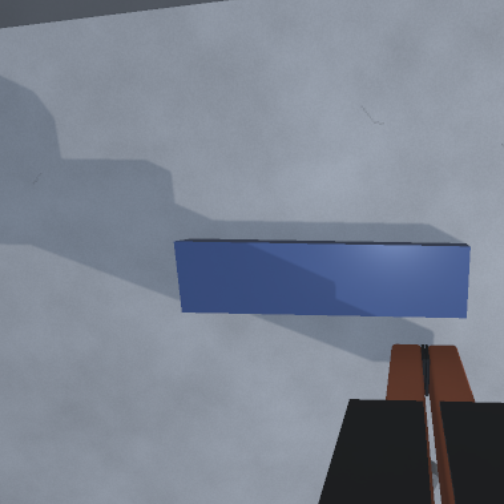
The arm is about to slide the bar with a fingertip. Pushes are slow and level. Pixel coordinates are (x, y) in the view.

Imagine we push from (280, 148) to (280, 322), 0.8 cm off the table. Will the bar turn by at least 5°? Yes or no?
Yes
